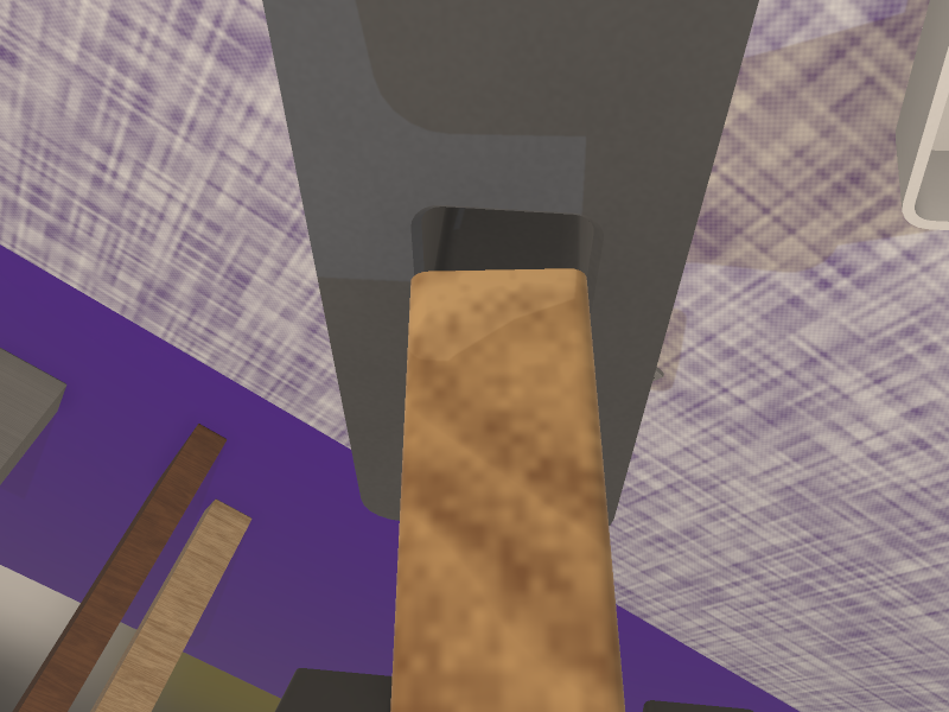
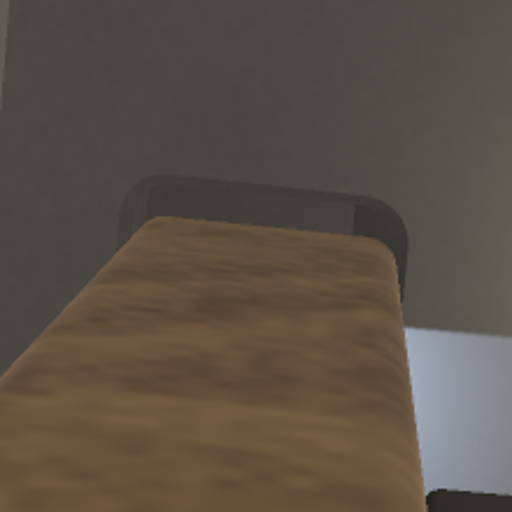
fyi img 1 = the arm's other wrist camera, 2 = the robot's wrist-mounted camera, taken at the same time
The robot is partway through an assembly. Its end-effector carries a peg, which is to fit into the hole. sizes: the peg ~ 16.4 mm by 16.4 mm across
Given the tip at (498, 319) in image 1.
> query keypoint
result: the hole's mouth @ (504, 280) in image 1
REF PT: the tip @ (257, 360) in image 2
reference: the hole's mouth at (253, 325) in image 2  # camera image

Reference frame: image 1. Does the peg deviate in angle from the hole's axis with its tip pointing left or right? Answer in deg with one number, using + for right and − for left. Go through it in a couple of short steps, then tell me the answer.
Tip at (498, 319)
30 mm back along its center line: (505, 628)
If it were straight, that would be at (472, 606)
The difference has a component of 35.5 px right
At about 12.72 px/mm, that's 35.5 / 12.72 = 2.8 mm
Its tail end leans asin(2.8 / 30) = 5° that way, so its tip points left
=> -5
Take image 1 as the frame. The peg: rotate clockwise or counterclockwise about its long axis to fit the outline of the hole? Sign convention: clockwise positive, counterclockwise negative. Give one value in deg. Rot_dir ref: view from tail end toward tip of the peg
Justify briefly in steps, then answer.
Across its tip, its midline runs from (417, 320) to (581, 317)
Matched to the hole, that would run from (416, 319) to (580, 319)
So it's rolled about 2° counterclockwise
=> 2
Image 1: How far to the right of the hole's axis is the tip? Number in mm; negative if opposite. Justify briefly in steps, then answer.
Tip at (498, 319), hole at (504, 280)
Gap along the axis ≈ 5.5 mm
Pushed straight in, it lands at (502, 280)
Its miss has a component of 2.0 px left
Scale that way ≈ 9.55 px/mm
Offset = 2.0 / 9.55 = 0.2 mm
=> -0.2
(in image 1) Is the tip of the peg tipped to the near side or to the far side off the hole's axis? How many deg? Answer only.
near side, 10 degrees
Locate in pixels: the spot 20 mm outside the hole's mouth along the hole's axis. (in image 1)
(490, 438)
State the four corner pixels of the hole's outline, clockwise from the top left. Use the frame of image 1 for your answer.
(419, 211), (596, 222), (578, 340), (426, 330)
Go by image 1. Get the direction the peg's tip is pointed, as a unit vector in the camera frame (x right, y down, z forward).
[0.00, -0.86, 0.51]
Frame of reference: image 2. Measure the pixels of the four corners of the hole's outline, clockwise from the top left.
(135, 184), (397, 213), (371, 466), (114, 434)
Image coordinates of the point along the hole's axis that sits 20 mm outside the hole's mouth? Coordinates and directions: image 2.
(255, 471)
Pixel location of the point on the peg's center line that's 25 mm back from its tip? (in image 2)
(223, 481)
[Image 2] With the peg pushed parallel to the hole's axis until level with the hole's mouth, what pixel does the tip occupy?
(256, 325)
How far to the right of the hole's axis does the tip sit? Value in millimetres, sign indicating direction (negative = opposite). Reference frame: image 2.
0.2
